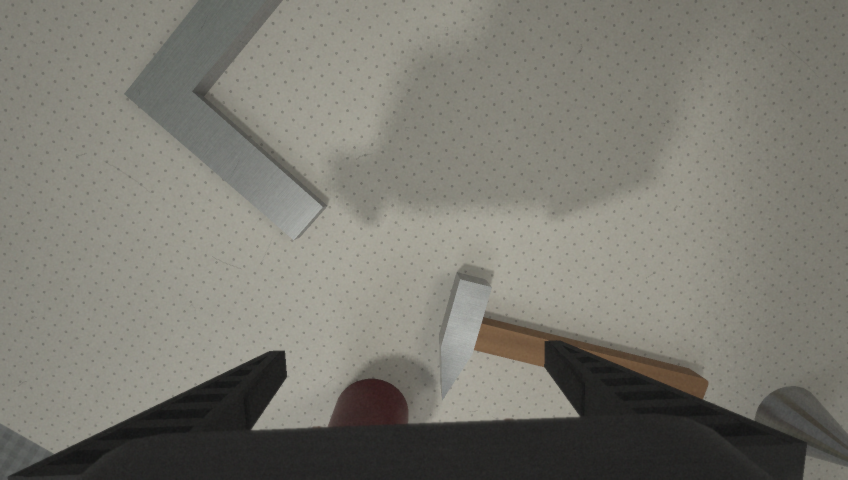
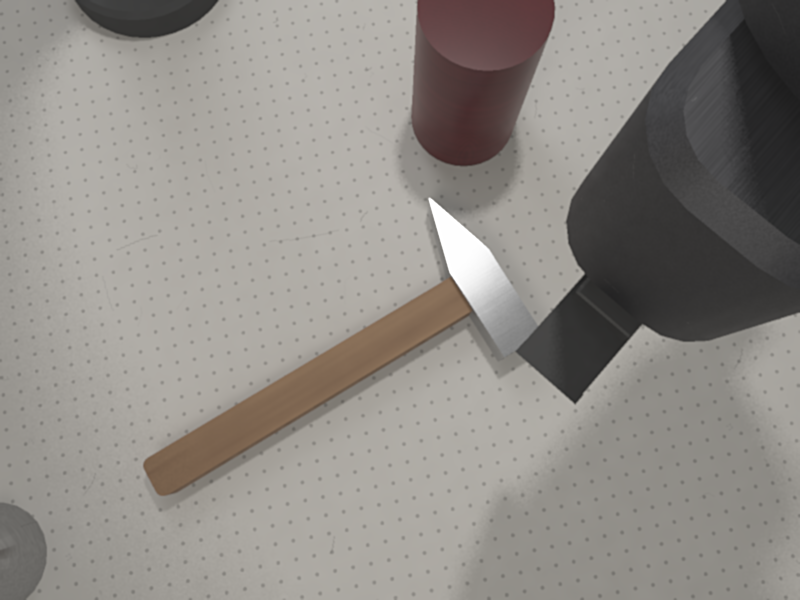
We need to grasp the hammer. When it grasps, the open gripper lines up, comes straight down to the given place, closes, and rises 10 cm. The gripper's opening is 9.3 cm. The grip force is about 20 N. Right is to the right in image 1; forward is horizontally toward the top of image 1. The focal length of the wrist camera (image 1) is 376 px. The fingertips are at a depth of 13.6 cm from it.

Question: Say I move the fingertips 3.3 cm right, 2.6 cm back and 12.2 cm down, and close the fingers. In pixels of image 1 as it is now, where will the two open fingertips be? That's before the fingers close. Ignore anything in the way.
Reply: [396, 317] and [530, 312]

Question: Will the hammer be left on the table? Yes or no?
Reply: No
